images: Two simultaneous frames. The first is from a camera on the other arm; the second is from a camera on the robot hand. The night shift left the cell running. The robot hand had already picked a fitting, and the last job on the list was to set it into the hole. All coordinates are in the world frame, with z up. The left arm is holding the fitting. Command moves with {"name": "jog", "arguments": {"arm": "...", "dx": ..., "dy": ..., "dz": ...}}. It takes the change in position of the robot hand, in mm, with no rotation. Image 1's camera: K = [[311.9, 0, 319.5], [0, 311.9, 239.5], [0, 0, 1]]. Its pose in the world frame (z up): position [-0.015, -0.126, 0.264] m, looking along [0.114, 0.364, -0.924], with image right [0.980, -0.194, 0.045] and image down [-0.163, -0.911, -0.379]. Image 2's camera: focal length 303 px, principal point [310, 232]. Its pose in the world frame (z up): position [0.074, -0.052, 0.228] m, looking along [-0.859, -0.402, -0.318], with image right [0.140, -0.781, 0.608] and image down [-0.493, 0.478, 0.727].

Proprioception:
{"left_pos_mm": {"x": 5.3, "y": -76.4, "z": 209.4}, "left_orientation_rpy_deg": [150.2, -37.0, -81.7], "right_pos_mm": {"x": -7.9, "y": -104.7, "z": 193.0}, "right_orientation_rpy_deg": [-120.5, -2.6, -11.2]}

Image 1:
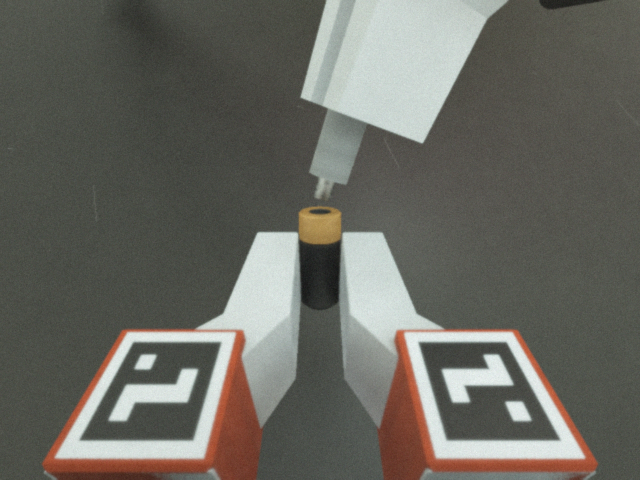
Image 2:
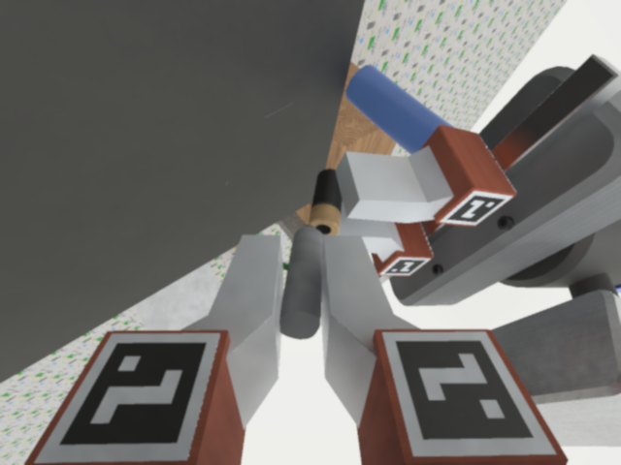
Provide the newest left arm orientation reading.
[150.2, -37.0, -81.7]
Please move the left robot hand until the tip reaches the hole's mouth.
{"name": "jog", "arguments": {"arm": "left", "dx": -1.3, "dy": -4.4, "dz": 1.9}}
